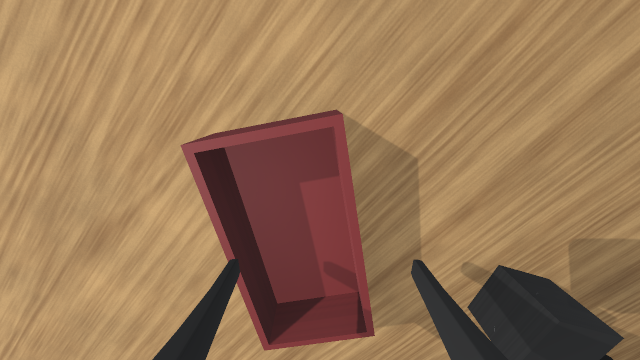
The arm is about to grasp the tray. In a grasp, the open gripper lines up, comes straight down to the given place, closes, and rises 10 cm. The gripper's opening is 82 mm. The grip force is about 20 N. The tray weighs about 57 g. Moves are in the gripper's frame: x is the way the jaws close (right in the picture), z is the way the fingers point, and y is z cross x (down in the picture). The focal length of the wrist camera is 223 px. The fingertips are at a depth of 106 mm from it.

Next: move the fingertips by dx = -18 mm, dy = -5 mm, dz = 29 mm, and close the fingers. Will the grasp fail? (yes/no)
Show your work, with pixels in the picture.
Open fingertips: (223, 223) and (363, 224)
Their height above the table: 4 mm
Way in: clear.
The fingers overlap it by 26 mm from their tips.
Width at the pads: 68 mm
Once gripped, the pads press on it about 10° from head-on.
Weight: about 57 g
Center of mass: (298, 234), 3 mm horizontally from the middle of where it's gripped
The pads can hold that.
Answer: no

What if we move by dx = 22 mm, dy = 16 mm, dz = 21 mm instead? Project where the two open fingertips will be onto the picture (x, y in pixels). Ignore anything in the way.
(292, 261) and (431, 261)

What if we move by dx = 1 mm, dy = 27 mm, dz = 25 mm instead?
(259, 272) and (391, 273)

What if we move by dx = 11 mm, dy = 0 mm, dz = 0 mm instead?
(263, 265) and (435, 266)

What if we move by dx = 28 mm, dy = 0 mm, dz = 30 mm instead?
(302, 230) and (439, 231)
